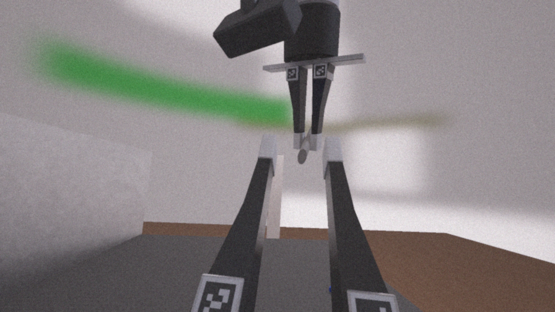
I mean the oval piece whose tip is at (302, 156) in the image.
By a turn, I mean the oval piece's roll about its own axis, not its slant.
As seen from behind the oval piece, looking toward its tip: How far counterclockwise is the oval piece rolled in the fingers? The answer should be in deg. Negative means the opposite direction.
15
